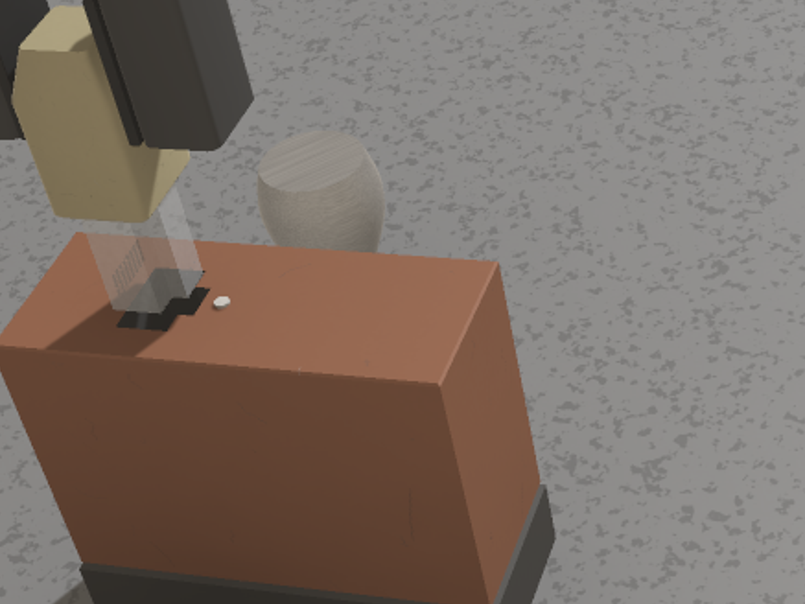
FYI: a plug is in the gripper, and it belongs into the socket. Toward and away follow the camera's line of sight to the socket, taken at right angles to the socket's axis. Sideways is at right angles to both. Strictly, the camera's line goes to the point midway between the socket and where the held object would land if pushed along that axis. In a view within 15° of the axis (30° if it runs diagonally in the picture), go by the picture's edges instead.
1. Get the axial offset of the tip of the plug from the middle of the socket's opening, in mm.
2.3 mm

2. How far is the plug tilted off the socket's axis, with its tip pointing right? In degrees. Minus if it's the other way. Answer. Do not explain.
0.0

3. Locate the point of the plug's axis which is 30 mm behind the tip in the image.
[88, 84]

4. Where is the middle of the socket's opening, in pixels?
[161, 298]

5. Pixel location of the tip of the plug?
[156, 284]

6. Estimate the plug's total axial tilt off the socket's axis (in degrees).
0.1°
